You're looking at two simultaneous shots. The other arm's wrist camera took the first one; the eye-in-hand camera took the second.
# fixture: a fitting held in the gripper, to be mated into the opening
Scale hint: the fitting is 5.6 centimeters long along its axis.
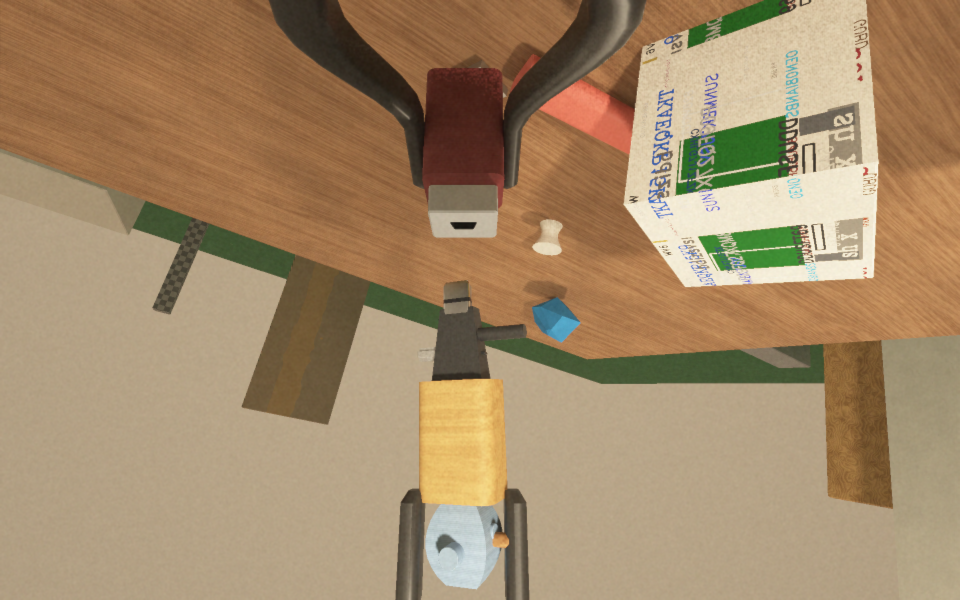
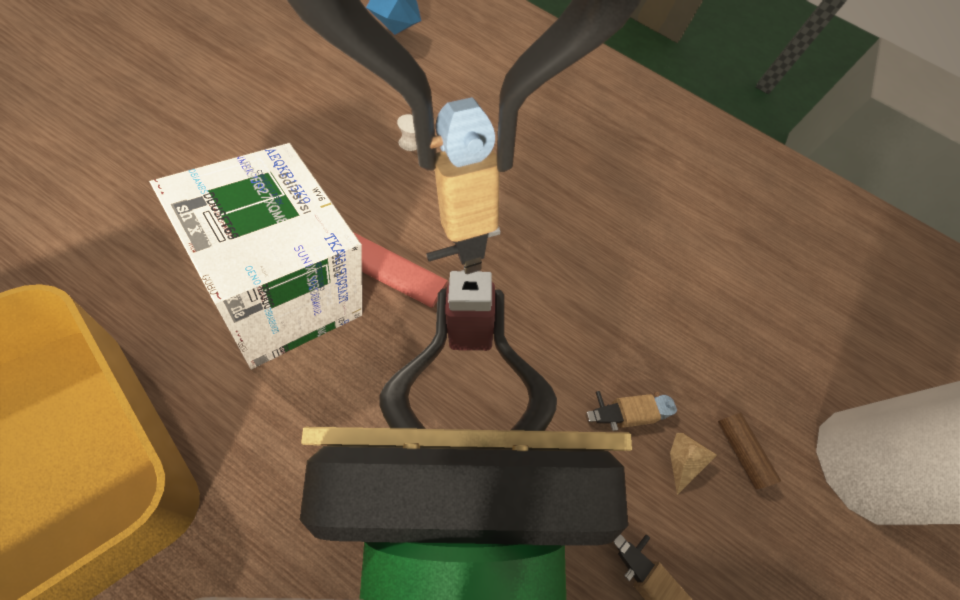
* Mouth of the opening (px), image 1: (463, 225)
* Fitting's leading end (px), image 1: (458, 282)
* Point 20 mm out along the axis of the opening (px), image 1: (462, 310)
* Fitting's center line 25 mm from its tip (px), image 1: (461, 406)
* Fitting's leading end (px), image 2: (471, 269)
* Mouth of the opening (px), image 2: (470, 285)
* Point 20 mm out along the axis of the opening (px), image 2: (470, 251)
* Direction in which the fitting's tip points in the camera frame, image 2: [0.02, 0.61, 0.79]
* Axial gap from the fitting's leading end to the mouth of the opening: 15.0 mm
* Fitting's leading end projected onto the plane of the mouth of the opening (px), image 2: (472, 294)
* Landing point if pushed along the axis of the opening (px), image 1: (460, 218)
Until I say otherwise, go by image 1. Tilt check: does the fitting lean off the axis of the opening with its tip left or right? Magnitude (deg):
2° left
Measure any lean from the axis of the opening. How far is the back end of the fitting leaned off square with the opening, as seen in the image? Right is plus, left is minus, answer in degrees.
2°
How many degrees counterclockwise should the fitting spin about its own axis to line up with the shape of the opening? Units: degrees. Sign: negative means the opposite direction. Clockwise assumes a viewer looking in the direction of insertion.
-22
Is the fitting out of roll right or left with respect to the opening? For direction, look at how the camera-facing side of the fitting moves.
Left
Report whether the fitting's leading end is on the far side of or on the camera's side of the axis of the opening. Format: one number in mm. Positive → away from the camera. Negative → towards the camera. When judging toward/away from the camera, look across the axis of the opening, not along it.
-3.4
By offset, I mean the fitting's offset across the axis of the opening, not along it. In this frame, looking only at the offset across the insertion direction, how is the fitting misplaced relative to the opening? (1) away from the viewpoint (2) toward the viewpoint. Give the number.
2
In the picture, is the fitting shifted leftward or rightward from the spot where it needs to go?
It's shifted leftward.
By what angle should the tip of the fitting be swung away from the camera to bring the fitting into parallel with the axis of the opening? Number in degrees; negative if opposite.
+6
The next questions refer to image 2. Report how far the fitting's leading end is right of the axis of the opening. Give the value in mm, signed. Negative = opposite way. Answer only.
+0.6
